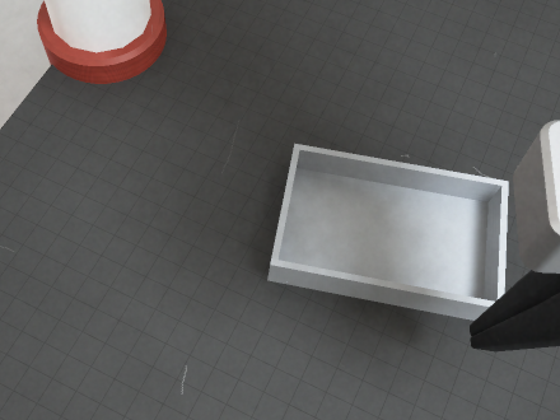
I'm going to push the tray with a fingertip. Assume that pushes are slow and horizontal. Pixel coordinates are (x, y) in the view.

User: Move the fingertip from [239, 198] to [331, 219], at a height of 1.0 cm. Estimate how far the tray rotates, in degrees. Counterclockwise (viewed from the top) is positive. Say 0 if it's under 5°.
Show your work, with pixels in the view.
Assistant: In the view, it goes mostly right.
The center of mass is at [386, 234].
The push's line passes through the center of mass.
Pushing right, through the center of mass, slides it with almost no turn.
Answer: 0
